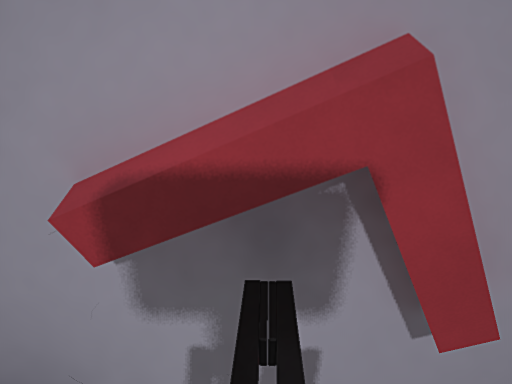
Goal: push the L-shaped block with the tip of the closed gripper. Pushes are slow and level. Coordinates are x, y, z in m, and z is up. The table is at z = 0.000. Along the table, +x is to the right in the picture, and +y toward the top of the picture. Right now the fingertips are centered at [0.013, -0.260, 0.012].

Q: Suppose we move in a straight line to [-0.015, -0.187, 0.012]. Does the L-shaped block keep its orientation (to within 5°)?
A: No
